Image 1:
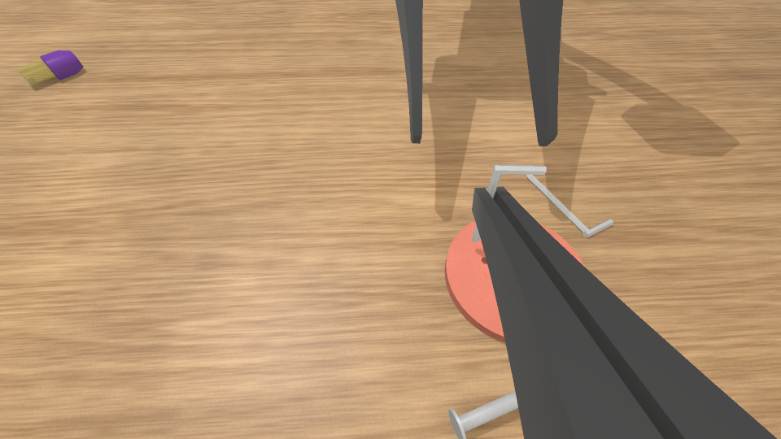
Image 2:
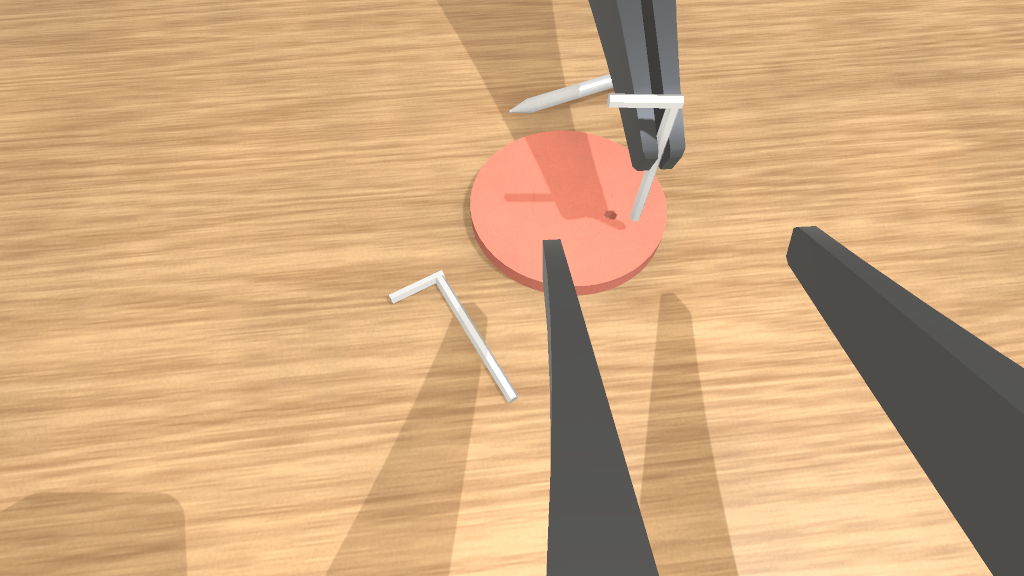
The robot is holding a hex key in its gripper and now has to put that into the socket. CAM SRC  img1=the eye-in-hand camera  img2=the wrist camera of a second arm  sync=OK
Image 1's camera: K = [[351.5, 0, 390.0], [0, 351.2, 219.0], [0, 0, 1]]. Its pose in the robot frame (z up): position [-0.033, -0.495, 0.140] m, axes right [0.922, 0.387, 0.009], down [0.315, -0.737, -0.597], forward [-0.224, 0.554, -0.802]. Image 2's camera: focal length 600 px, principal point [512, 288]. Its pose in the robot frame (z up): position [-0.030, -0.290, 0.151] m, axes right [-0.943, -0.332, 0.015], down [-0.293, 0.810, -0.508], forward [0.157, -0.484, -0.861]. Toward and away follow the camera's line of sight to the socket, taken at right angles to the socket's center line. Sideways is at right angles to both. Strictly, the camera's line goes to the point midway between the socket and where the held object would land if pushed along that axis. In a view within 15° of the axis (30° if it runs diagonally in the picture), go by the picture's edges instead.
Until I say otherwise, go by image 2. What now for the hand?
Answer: Roll the hex key 4° counterclockwise, as seen from its back end. Shift the hex key 7.0 mm left and 4.1 mm farther from the camera. Then push it straight in.
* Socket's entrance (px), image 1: [485, 260]
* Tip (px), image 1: [475, 240]
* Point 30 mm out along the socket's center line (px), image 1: [504, 219]
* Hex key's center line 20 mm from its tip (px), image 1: [484, 211]
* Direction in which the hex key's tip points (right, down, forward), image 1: [0.01, 0.60, 0.80]
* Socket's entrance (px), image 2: [610, 214]
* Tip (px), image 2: [634, 217]
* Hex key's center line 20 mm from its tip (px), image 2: [650, 170]
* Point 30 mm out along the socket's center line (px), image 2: [628, 144]
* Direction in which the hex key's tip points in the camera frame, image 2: [-0.04, 0.51, 0.86]
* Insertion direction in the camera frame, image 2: [-0.01, 0.51, 0.86]
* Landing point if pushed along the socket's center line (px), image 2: [630, 230]
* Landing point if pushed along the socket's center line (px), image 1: [472, 247]
